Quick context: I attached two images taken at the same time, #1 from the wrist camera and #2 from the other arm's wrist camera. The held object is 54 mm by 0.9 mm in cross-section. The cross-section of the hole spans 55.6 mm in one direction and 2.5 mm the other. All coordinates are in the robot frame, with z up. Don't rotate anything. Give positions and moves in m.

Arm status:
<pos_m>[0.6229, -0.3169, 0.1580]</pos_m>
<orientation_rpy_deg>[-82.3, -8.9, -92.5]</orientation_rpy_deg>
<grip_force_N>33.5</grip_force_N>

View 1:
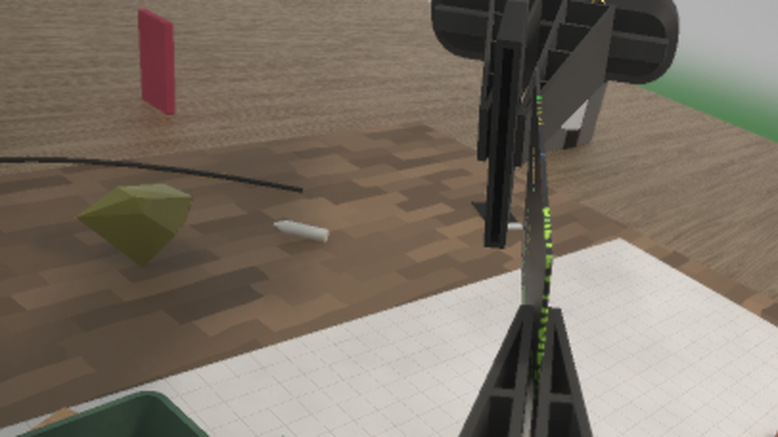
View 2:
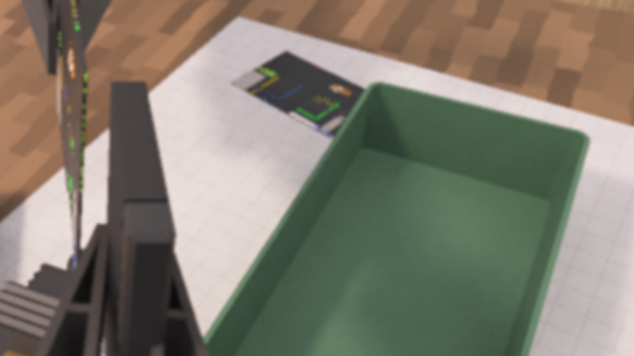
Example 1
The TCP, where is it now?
[0.6229, -0.3169, 0.1580]

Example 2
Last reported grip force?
33.5 N
